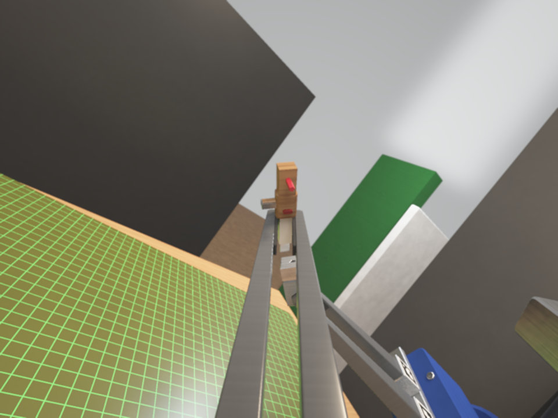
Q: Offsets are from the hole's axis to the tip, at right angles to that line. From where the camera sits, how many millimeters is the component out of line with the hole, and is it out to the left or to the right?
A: 4.5 mm, to the left

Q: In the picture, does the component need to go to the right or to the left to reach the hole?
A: It needs to go to the right.

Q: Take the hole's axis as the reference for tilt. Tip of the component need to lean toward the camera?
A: Yes

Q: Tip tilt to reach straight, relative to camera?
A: 19.1° toward the camera.

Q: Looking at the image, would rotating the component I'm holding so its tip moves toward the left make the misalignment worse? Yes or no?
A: Yes

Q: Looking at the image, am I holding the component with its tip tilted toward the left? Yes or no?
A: Yes

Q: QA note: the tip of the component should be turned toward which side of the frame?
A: Right
